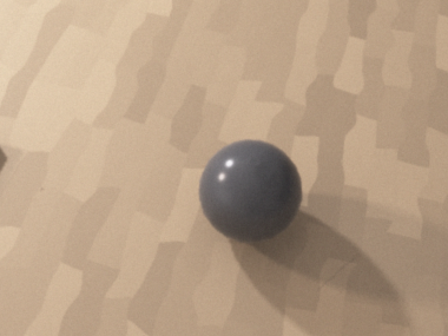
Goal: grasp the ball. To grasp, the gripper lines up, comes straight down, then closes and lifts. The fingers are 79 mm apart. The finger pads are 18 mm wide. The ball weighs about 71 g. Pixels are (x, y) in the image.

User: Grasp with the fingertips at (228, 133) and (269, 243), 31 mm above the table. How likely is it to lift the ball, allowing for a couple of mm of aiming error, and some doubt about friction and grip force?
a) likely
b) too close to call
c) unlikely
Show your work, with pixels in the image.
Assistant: Way in: clear.
The fingers overlap it by 30 mm from their tips.
Width at the pads: 60 mm
Once gripped, the pads press on it head-on.
Weight: about 71 g
Center of mass: (250, 191), 2 mm horizontally from the middle of where it's gripped
The pads can hold that.
Answer: a
